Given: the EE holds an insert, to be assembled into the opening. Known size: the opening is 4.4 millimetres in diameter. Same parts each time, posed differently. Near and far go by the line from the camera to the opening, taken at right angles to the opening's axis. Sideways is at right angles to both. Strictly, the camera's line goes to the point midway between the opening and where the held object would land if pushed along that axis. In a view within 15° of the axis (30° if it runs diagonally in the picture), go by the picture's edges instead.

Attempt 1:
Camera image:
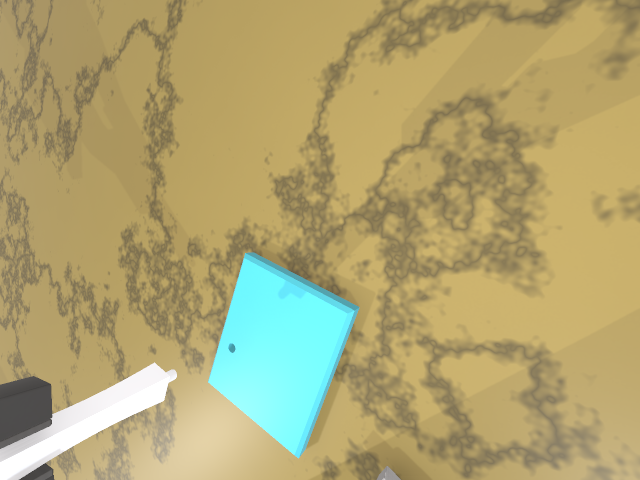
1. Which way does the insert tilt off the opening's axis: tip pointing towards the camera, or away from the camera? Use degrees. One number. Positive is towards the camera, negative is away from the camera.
0
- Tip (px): (173, 374)
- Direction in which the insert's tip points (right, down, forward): [0.44, -0.04, 0.90]

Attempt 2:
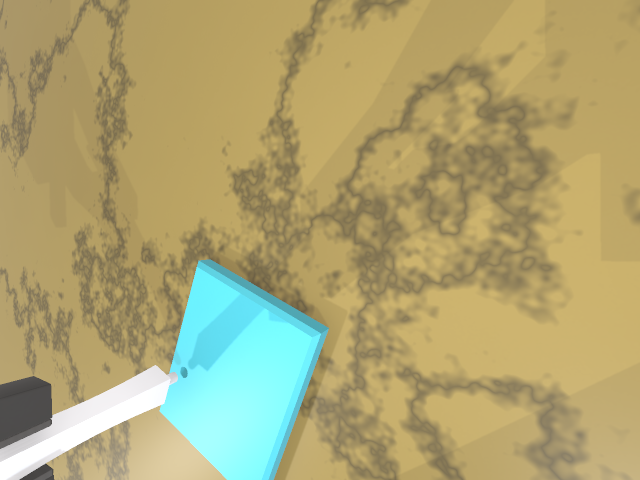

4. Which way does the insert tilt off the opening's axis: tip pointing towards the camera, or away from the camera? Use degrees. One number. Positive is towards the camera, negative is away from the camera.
0
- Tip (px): (174, 376)
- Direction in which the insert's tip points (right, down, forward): [0.45, -0.02, 0.89]

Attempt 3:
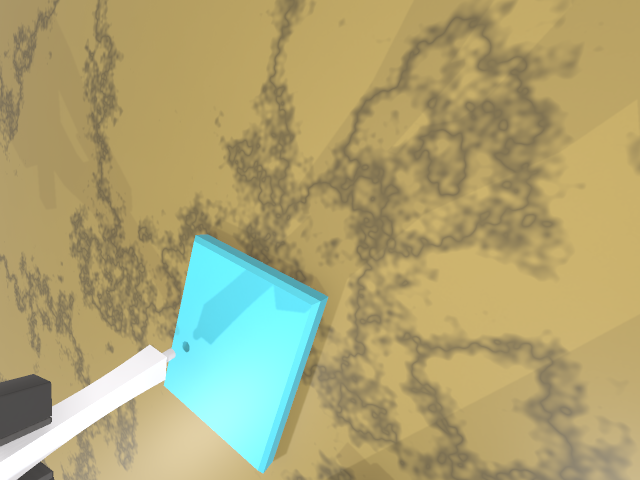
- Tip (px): (172, 352)
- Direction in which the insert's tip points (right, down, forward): [0.44, -0.22, 0.87]

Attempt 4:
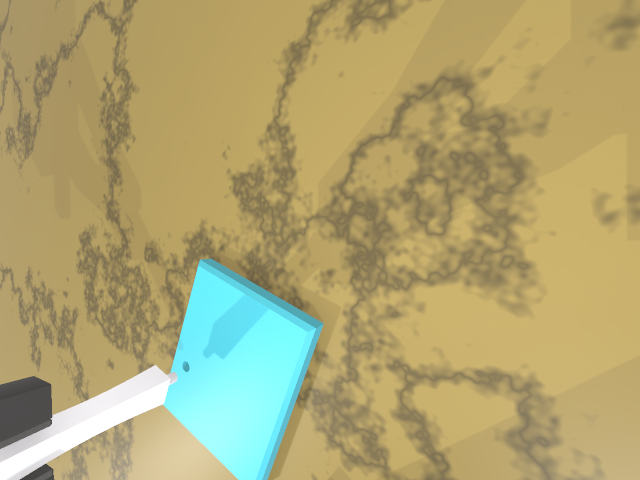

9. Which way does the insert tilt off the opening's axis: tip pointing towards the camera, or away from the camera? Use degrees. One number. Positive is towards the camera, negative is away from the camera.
0
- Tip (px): (174, 376)
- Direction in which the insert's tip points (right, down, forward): [0.45, -0.02, 0.89]

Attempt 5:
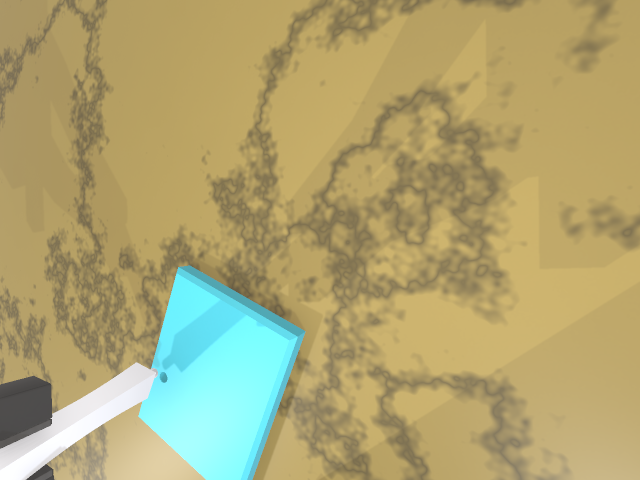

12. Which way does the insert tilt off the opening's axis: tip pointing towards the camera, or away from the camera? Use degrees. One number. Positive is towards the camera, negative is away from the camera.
-11
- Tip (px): (154, 372)
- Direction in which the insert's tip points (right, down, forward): [0.19, -0.02, 0.98]

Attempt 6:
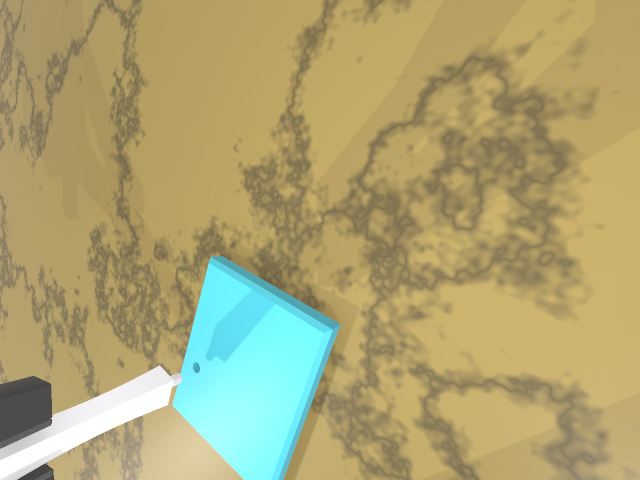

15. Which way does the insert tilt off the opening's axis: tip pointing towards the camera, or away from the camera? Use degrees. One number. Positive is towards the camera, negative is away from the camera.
+2
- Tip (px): (179, 377)
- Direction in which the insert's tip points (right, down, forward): [0.52, -0.02, 0.86]

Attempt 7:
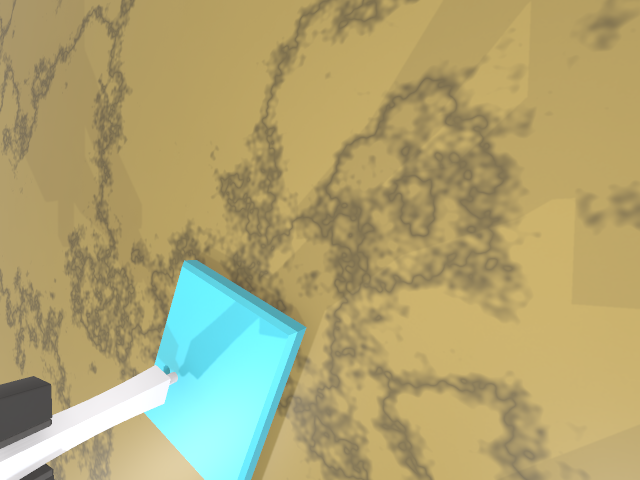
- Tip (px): (174, 376)
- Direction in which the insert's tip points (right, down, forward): [0.45, -0.02, 0.89]

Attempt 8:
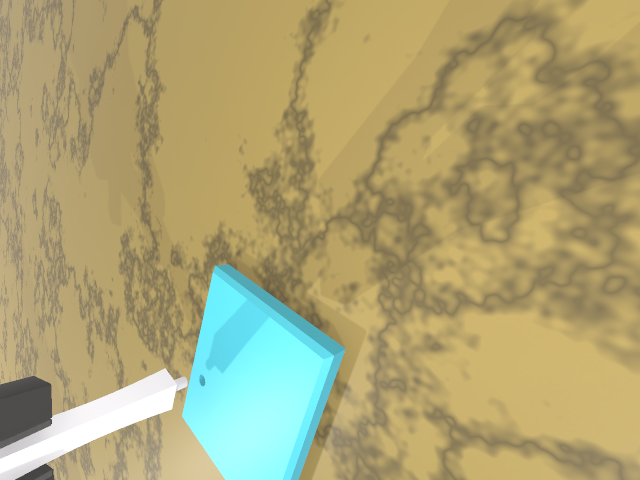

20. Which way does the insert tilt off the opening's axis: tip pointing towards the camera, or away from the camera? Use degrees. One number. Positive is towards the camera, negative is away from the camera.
0
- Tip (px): (184, 381)
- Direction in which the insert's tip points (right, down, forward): [0.60, -0.02, 0.80]
